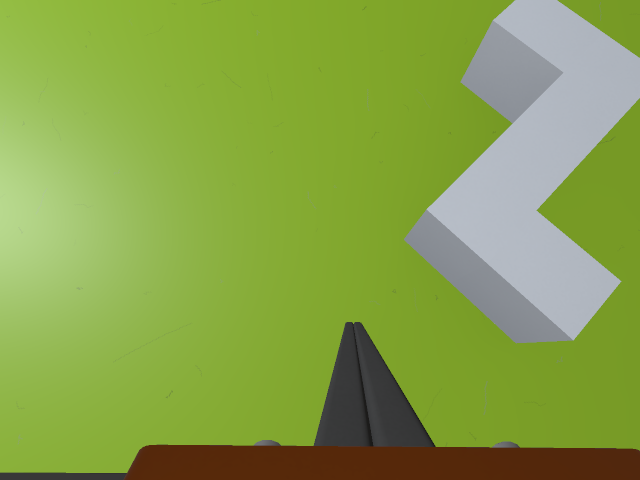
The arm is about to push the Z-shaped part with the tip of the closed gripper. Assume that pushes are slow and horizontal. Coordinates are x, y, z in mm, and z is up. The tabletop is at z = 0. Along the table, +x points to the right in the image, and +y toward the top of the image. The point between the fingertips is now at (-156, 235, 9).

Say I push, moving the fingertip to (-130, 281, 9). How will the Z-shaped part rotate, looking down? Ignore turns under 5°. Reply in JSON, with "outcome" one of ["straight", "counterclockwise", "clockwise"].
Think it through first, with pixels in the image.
The push goes from (352, 335) to (430, 189).
In the image, it goes mostly up.
The center of mass is at (524, 161). Projected to the push's height, it's at (517, 168).
The push's line passes left of the center of mass.
Pushing up, left of the center of mass, turns it clockwise.
Answer: {"outcome": "clockwise"}
